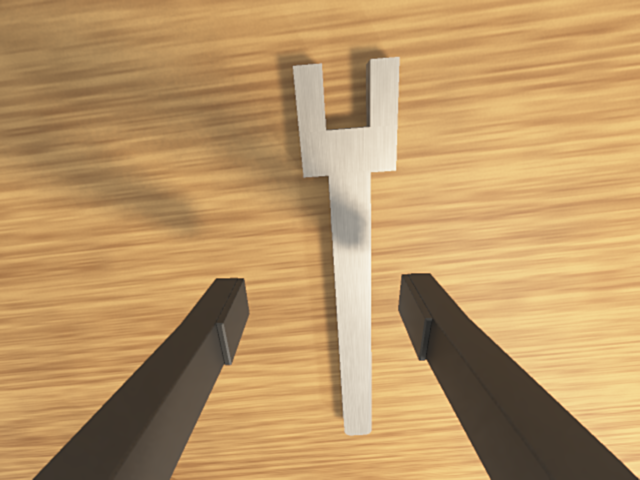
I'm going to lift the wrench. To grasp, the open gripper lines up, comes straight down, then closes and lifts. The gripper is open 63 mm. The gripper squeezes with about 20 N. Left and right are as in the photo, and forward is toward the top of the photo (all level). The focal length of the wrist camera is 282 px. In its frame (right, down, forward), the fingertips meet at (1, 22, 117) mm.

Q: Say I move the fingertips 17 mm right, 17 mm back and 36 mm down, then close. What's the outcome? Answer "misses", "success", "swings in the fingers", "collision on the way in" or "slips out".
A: success
